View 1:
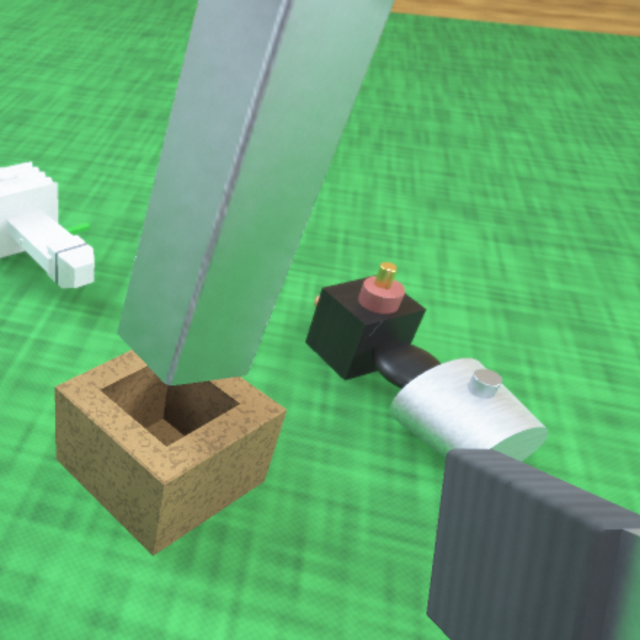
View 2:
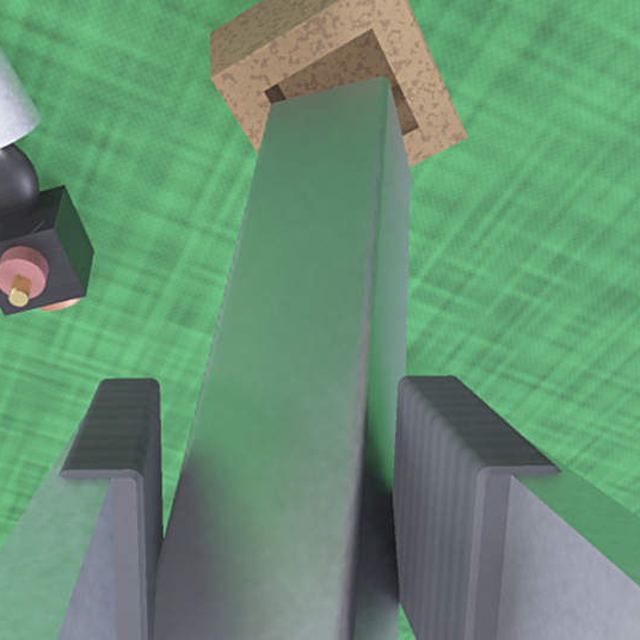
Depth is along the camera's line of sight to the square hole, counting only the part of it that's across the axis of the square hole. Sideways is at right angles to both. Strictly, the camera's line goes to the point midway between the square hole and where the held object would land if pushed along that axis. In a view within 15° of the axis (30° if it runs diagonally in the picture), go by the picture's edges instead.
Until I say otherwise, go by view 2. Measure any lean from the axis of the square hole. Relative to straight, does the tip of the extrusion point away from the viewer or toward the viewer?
toward
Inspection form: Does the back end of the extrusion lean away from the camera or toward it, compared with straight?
The back end leans 2.7° away from the camera.
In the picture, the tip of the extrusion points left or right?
right
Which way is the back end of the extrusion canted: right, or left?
It's canted left.
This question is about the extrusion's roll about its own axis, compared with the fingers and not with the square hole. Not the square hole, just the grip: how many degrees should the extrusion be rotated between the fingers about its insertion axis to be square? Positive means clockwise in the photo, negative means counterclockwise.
20.7°
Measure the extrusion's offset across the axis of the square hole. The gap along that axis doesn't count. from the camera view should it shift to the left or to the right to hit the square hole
to the right
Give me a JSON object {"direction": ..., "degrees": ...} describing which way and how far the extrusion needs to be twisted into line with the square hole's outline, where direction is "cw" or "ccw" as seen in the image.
{"direction": "ccw", "degrees": 11.3}
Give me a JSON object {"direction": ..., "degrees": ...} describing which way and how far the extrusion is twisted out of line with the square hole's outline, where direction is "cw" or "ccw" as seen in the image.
{"direction": "cw", "degrees": 11.3}
